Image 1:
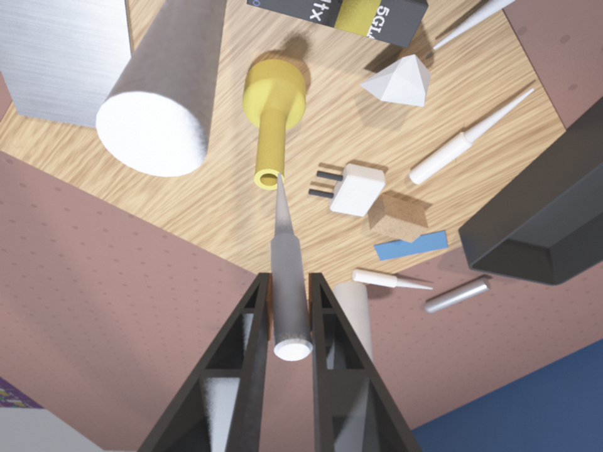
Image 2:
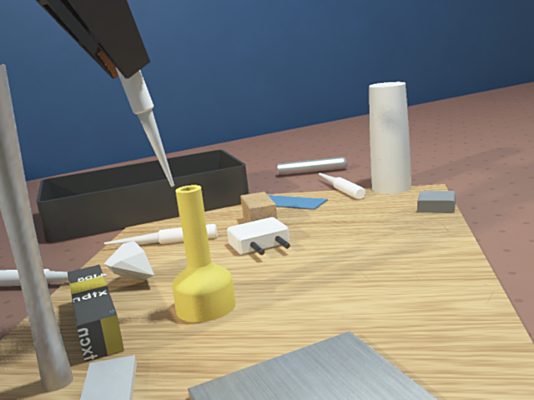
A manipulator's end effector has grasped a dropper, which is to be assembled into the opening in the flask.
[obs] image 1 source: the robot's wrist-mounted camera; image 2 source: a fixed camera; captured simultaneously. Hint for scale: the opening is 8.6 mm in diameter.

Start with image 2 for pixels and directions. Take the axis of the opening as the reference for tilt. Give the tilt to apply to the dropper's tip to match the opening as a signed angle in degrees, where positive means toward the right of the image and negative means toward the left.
-11.5°
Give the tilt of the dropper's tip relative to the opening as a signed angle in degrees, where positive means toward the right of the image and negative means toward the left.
+11.5°
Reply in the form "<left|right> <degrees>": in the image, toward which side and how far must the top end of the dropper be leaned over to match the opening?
right 11.5
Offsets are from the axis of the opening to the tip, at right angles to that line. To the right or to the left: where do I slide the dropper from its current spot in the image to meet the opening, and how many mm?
To the right, 8.0 mm
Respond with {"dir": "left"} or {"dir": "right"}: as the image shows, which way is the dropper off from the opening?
{"dir": "left"}
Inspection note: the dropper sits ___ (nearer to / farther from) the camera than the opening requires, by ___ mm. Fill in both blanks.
Farther from, 1.6 mm
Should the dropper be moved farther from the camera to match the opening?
No
